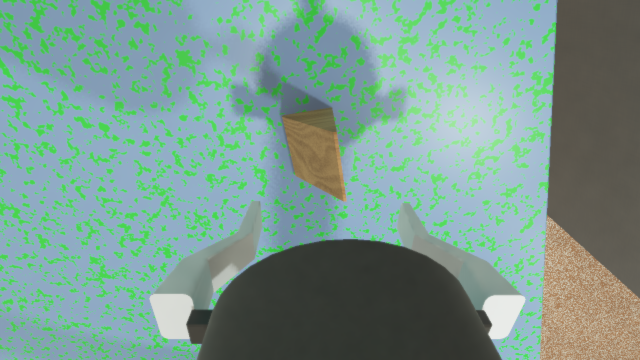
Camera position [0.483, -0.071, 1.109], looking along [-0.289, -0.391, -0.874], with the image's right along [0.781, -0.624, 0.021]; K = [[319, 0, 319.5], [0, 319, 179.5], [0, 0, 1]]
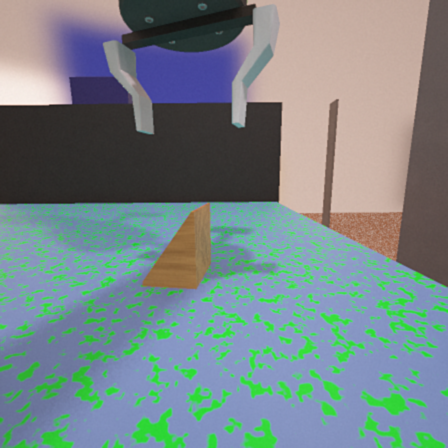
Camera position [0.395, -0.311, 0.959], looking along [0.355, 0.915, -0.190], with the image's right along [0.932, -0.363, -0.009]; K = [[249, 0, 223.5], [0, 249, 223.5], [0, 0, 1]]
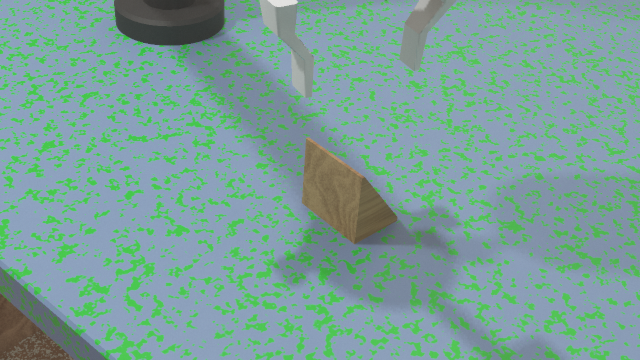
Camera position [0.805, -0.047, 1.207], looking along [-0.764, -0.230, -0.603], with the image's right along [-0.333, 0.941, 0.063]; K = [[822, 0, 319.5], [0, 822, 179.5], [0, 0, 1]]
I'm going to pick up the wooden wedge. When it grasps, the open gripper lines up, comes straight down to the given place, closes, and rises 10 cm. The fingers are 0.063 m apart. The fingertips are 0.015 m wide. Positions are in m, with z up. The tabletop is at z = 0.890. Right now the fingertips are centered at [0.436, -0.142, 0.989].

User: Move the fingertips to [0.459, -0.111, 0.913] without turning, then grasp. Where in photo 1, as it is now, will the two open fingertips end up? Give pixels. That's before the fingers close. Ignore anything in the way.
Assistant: [271, 89] and [374, 91]

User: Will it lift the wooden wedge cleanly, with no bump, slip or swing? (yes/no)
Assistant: no
